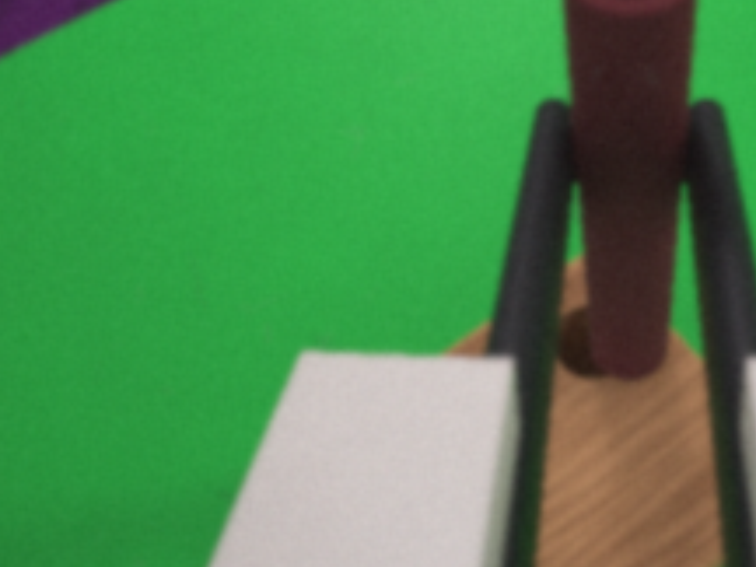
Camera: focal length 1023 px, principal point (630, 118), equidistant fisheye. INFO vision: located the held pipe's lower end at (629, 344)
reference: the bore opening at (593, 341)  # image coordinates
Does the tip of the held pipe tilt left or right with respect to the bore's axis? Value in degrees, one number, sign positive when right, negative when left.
0.5
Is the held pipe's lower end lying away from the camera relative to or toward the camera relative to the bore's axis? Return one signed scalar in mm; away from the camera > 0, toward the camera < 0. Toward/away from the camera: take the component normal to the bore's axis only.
-1.5
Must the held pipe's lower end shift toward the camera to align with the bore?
No
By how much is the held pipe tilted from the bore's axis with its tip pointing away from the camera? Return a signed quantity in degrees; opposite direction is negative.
-2.8
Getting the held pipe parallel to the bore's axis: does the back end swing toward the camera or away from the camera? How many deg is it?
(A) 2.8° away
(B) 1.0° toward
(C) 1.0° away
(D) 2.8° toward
D
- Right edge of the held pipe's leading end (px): (668, 343)
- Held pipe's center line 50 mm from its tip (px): (629, 205)
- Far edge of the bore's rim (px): (593, 303)
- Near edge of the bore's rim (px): (593, 379)
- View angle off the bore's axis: 19.7°
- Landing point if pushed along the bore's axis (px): (629, 348)
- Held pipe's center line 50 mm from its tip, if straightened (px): (633, 221)
